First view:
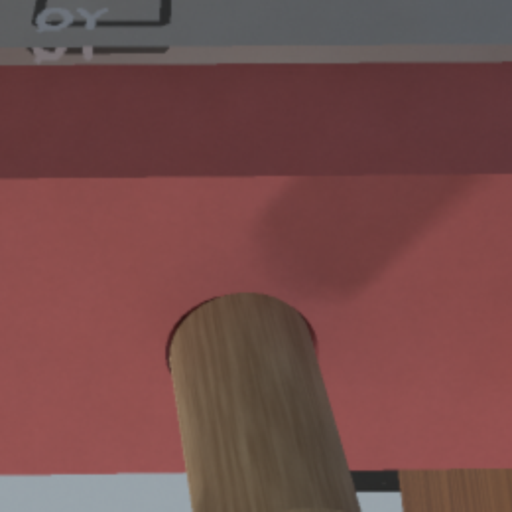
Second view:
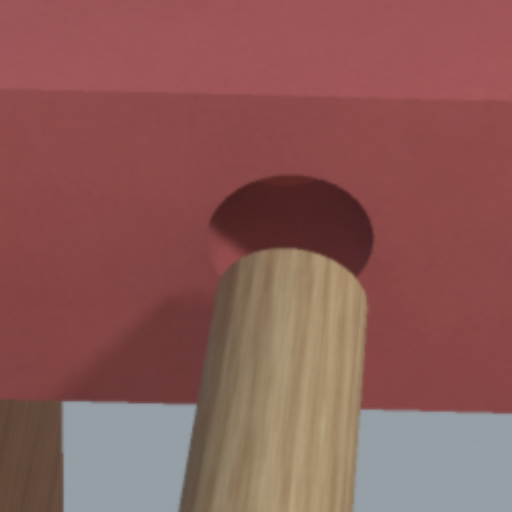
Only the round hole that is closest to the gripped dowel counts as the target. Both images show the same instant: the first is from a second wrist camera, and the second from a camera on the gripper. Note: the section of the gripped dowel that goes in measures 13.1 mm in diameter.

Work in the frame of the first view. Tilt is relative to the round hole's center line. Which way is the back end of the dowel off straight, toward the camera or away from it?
Toward the camera, by 5°.
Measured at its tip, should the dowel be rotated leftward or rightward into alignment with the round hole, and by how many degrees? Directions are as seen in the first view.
Rightward, 7°
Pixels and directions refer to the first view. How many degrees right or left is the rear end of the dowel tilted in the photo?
7° right.
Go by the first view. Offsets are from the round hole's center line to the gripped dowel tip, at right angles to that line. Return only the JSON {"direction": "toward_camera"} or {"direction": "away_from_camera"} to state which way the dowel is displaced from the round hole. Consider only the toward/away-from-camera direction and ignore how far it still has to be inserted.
{"direction": "toward_camera"}
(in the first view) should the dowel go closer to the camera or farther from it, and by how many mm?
farther from the camera, 3.6 mm
